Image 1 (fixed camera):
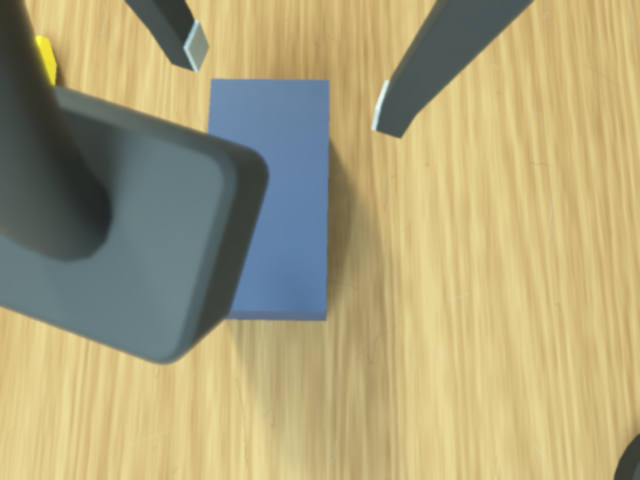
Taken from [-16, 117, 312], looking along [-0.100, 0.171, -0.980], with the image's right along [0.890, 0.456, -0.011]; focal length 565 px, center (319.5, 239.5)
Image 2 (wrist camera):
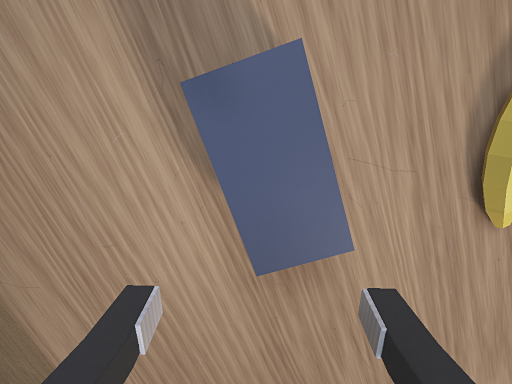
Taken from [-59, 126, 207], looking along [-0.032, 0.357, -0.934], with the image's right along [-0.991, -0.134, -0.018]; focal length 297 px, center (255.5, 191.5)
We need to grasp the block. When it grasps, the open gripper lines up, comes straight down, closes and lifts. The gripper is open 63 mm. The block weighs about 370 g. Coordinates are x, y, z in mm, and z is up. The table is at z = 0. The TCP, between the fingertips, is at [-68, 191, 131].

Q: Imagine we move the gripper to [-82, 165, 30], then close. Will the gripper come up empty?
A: Yes
